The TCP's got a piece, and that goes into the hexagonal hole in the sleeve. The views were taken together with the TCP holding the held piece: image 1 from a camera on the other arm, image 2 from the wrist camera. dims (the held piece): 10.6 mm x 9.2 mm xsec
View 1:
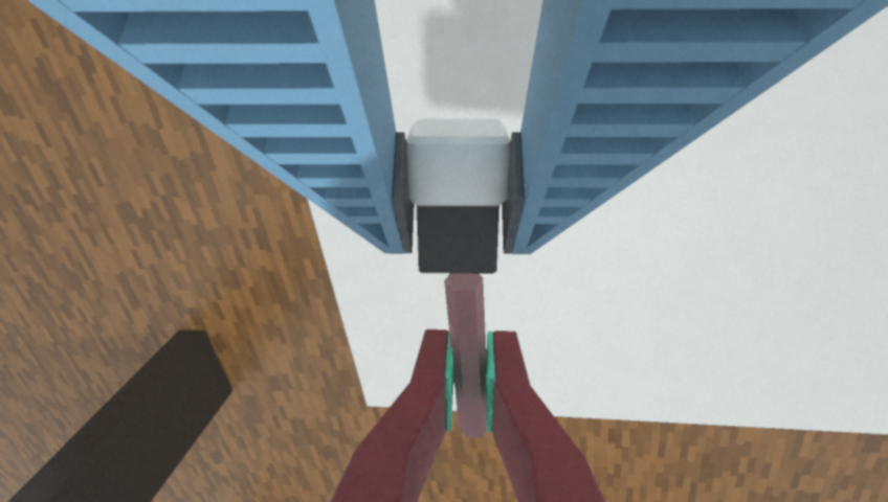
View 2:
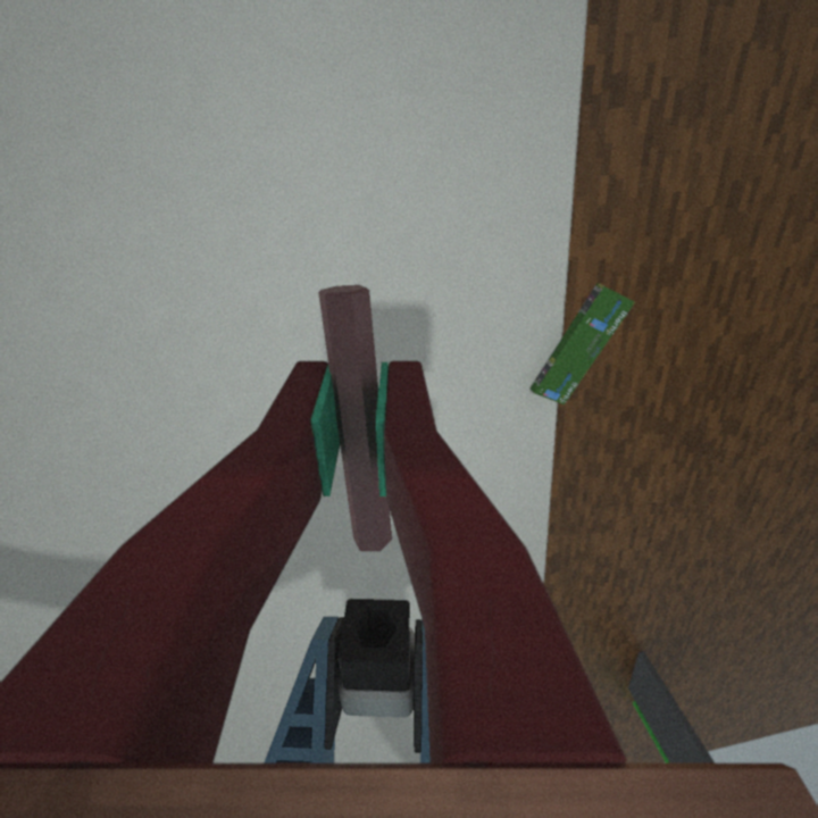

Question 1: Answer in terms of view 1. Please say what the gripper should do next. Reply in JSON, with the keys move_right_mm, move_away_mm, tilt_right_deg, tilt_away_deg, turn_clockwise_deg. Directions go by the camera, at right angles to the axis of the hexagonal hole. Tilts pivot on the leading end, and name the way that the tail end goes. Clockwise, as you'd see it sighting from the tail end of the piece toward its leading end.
{"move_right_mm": -1.5, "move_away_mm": -16.1, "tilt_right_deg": -4, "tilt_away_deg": -10, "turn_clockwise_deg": -4}
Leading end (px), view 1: (463, 277)
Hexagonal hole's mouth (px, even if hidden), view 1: (457, 258)
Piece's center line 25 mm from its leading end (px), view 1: (468, 342)
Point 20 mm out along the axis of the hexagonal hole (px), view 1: (457, 330)
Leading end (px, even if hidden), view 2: (372, 539)
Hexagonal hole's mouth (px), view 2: (375, 628)
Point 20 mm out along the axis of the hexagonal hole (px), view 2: (372, 583)
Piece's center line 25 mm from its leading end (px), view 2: (363, 460)
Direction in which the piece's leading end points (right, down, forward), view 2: [0.06, 0.91, 0.41]
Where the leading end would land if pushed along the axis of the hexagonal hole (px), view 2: (374, 570)
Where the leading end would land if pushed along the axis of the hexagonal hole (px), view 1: (463, 230)

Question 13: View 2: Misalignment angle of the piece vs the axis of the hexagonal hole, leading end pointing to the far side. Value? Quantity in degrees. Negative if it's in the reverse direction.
-10
